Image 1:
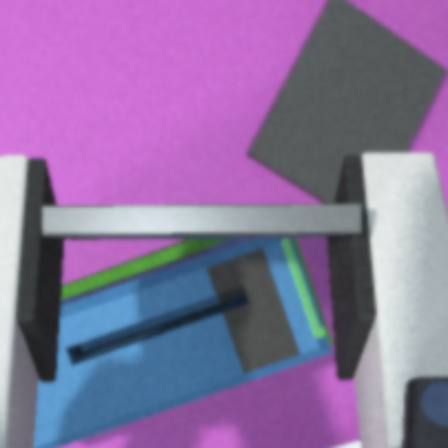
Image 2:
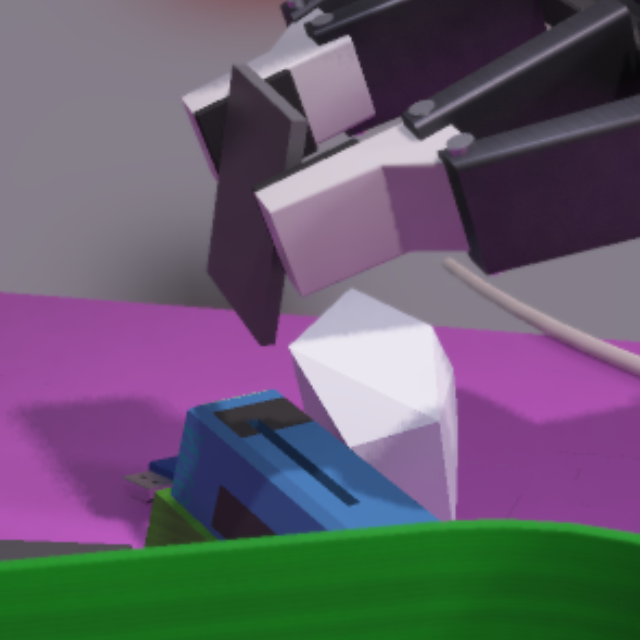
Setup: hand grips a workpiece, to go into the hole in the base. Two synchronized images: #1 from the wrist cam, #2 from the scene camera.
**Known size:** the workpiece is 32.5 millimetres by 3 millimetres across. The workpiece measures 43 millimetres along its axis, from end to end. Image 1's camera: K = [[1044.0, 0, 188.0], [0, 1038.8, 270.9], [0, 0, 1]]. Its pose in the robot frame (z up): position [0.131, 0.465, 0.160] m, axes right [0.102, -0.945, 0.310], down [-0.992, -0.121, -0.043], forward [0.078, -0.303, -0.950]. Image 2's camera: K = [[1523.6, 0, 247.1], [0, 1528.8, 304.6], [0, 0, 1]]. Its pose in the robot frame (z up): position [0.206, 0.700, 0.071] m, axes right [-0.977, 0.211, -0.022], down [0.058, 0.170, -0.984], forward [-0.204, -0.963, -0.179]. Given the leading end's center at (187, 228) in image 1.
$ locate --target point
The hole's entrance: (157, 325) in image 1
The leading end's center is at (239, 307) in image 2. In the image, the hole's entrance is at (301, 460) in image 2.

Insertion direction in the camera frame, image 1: [0.01, -0.07, 1.00]
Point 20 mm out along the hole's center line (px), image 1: (152, 341)
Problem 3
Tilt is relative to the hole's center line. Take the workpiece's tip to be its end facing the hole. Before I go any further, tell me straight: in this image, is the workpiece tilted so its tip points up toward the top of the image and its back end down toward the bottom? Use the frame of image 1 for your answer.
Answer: No
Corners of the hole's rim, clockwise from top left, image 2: (245, 421), (258, 418), (360, 502), (348, 506)
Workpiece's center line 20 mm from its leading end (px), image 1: (193, 225)
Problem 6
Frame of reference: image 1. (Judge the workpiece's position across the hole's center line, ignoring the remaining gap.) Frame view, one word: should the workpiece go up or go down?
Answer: down
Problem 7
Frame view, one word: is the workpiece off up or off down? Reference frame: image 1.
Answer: up
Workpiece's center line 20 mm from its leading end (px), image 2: (252, 209)
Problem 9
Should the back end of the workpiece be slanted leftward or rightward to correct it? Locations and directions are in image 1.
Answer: It should be slanted leftward.
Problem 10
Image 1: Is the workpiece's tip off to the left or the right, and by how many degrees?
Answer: The left, 3°
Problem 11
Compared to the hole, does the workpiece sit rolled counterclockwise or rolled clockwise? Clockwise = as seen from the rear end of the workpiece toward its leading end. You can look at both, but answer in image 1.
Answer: Clockwise
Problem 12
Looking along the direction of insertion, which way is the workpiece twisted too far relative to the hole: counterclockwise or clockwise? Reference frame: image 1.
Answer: clockwise
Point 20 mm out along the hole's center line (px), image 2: (322, 373)
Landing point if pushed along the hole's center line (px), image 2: (209, 446)
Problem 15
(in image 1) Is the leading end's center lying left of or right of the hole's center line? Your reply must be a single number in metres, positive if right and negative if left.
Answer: +0.0054
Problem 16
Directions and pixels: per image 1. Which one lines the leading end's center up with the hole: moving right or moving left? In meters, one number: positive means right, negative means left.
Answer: -0.0054
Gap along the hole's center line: 0.0311 m
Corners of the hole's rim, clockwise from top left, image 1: (65, 348), (243, 285), (250, 303), (71, 366)
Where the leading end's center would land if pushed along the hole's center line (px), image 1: (188, 223)
